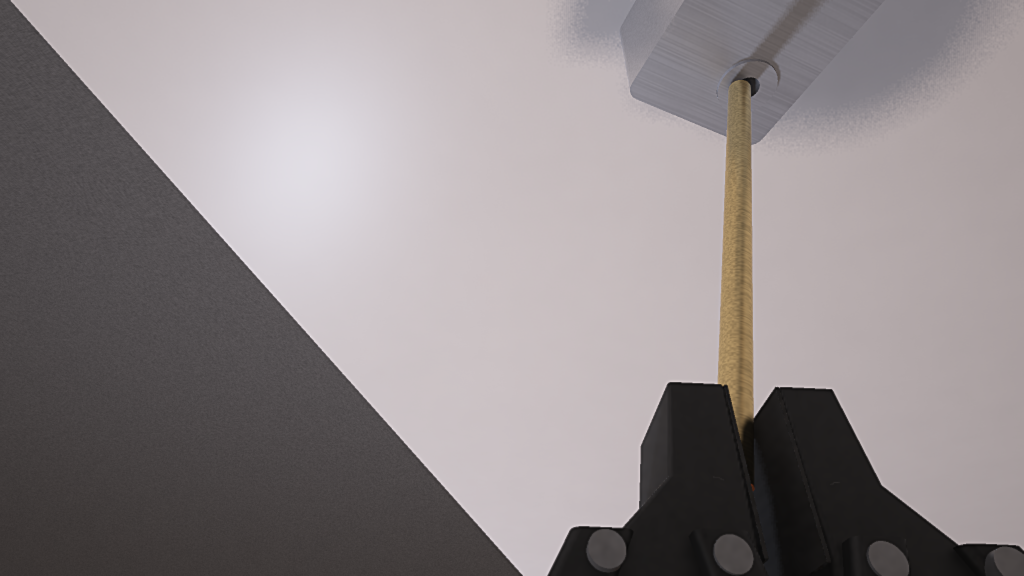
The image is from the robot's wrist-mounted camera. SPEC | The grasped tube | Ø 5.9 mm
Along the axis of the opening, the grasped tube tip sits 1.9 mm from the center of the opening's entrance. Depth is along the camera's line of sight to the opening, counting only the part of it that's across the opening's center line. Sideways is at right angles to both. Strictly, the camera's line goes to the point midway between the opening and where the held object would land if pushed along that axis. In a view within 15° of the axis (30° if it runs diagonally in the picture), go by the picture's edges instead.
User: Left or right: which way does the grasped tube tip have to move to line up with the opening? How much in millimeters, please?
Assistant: right, 1.9 mm
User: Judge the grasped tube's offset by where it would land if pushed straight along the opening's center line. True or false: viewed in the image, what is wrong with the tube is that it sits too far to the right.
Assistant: False
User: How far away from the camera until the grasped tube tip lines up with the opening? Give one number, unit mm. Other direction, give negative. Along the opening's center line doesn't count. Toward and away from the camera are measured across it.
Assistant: 2.0
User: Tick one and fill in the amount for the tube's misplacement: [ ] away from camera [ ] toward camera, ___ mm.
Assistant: Toward camera, 2.0 mm
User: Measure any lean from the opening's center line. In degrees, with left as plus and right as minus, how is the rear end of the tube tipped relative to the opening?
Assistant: +11°
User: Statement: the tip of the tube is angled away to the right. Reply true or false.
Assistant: true
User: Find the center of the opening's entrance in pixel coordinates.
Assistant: (747, 88)
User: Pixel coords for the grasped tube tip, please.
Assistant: (739, 89)
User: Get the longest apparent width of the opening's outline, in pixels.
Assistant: 26 px
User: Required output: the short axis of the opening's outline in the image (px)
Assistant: 19 px
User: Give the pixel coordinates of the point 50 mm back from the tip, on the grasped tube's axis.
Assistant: (737, 208)
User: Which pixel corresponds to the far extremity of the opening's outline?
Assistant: (750, 97)
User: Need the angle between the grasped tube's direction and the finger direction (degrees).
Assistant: 12°
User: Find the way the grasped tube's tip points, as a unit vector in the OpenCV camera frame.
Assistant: [0.25, -0.74, 0.63]
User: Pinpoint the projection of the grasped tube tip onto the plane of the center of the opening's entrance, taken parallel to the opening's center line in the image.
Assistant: (738, 86)
